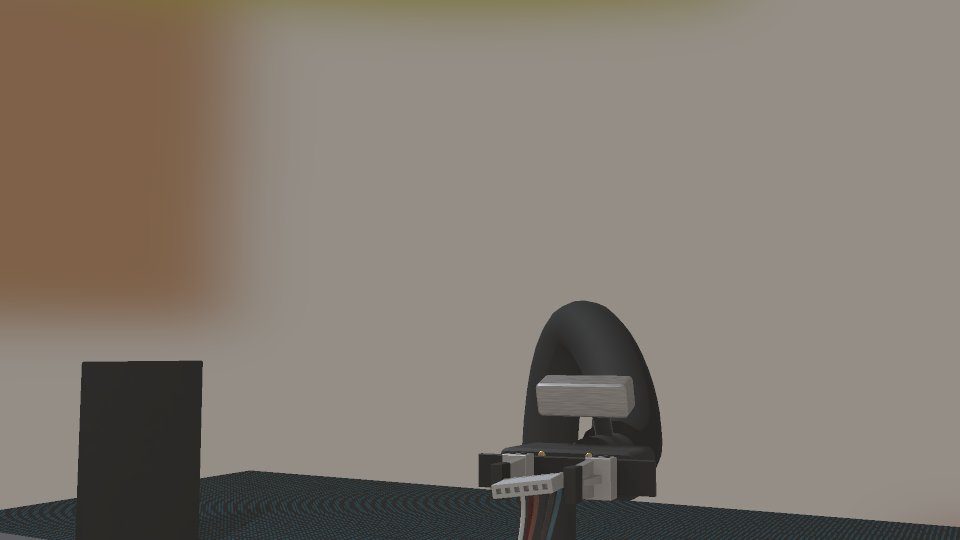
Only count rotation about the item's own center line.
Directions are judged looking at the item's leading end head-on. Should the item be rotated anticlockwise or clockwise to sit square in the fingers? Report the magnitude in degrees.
clockwise, 8°
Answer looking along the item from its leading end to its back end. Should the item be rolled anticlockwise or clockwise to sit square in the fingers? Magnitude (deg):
clockwise, 8°
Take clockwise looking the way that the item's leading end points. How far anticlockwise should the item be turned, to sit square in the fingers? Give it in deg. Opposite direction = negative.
8
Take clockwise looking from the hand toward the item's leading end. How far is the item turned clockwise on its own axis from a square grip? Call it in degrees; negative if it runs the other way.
8
